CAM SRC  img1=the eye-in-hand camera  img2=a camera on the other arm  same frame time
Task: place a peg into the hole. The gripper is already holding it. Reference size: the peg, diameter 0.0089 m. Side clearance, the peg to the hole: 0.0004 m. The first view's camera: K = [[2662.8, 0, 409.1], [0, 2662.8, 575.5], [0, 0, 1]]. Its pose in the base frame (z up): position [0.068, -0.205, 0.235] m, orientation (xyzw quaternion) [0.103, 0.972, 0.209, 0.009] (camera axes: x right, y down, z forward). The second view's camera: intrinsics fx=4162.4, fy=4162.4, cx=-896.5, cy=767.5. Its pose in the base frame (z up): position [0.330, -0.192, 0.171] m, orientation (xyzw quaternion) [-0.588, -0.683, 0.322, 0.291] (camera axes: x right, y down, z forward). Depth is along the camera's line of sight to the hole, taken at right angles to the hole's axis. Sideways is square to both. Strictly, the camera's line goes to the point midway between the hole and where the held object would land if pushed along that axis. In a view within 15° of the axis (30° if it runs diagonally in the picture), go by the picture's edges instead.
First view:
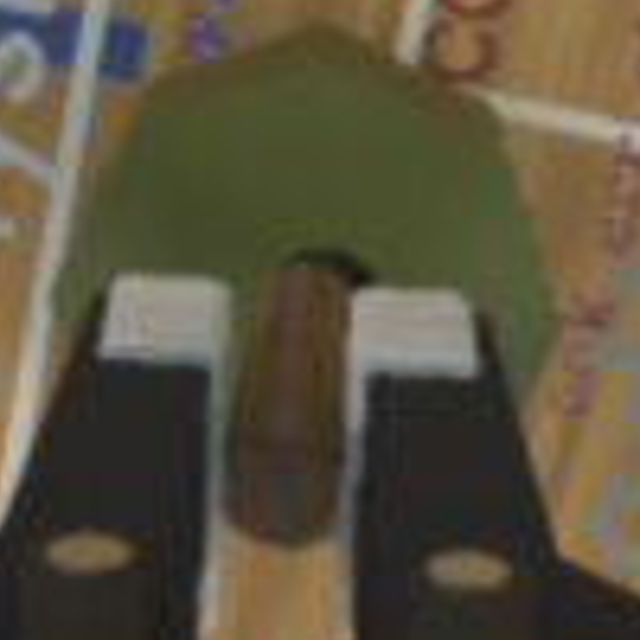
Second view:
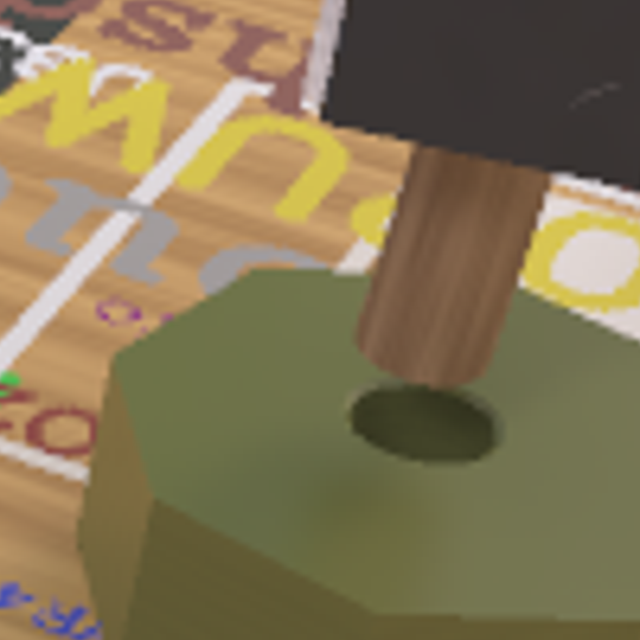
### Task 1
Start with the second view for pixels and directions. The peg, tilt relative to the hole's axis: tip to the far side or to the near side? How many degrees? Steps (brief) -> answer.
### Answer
Tip at [422, 346]
10 mm back along its center line: [463, 221]
If it were straight, that would be at [455, 216]
The difference has a component of 3.3 px to the near side
At about 7.64 px/mm, that's 3.3 / 7.64 = 0.4 mm
Its tail end leans asin(0.4 / 10) = 2° that way, so its tip points to the far side
Final answer: far side, 2°
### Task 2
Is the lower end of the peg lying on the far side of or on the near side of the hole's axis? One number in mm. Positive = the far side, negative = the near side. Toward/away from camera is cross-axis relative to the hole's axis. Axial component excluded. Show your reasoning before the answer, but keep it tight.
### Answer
The second view: tip at [422, 346], hole at [424, 419]
The first view: tip at [305, 313], hole at [323, 304]
Let g be the gap along the axis, d the offset away from the second view's camera, and s the offset to the right in the second view
s ≈ -1.3 mm
In the second view it looks 4.7 mm out along the axis: 0.85 g + 0.52 d = 4.7
In the first view it looks -1.6 mm across the axis (right is positive): 1.0 d = -1.6
Solving: g = 6.5 mm, d = -1.6 mm
Final answer: -1.6
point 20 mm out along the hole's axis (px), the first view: [322, 383]
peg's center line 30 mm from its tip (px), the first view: [283, 463]
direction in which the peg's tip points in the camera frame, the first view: [0.02, -0.46, 0.89]
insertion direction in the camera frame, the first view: [-0.03, -0.41, 0.91]
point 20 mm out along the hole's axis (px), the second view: [491, 161]
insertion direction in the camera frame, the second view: [-0.02, 0.78, 0.62]
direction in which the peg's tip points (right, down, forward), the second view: [-0.06, 0.74, 0.67]
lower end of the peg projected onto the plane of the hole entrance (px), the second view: [401, 427]
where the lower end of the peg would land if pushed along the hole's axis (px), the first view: [305, 289]
